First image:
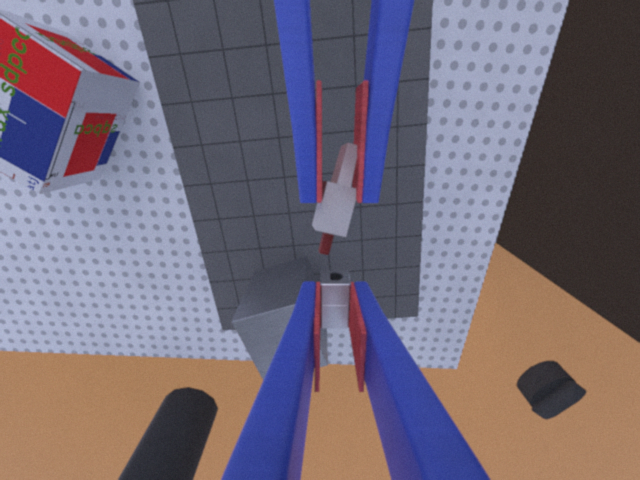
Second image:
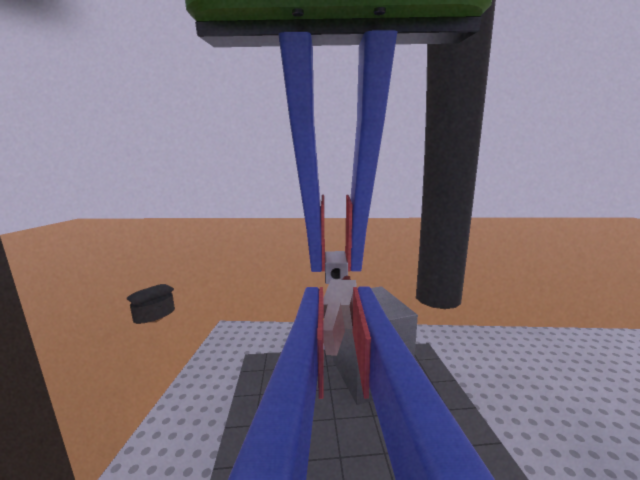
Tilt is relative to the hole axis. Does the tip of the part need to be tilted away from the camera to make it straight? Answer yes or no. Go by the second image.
yes
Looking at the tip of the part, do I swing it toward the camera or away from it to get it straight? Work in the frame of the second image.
Away
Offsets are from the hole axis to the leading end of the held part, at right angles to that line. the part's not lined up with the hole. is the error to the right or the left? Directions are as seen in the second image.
to the right
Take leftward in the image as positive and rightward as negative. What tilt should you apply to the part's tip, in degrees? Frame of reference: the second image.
16°
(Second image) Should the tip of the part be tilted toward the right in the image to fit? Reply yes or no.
no
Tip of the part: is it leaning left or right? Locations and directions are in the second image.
Right.
